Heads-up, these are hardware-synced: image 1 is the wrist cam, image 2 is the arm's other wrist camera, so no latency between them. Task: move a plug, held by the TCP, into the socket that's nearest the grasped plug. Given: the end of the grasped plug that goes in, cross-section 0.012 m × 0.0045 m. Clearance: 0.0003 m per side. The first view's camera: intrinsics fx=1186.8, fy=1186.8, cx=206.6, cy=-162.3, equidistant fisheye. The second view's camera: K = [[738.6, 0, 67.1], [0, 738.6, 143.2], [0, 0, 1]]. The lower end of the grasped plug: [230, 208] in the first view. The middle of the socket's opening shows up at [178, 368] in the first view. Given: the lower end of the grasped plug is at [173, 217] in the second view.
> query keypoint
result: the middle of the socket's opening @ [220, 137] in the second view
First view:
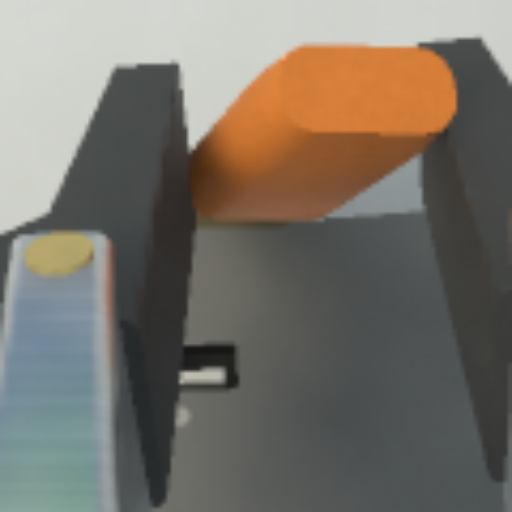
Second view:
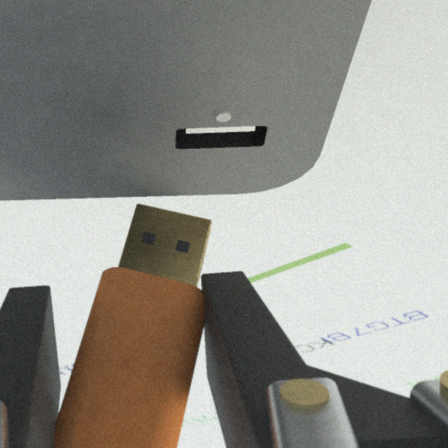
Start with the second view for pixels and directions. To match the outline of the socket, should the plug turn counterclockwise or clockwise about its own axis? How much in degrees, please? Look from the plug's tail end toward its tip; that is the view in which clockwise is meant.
0°
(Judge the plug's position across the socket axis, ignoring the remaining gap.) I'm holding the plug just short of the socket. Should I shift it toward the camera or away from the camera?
I should shift it toward the camera.
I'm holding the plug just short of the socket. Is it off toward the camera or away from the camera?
It's off away from the camera.
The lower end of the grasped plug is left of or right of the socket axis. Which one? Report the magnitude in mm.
left, 7.9 mm
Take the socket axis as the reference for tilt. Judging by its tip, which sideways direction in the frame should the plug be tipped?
Left
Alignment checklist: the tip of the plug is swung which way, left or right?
right
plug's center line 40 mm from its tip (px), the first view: [363, 94]
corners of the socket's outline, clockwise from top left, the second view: [175, 128], [268, 125], [263, 146], [175, 149]
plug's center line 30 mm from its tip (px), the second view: [124, 403]
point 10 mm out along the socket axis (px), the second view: [227, 199]
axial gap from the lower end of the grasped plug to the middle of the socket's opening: 3.3 mm
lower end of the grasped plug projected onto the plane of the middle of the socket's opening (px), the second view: [172, 199]
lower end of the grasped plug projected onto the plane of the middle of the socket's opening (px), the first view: [230, 215]
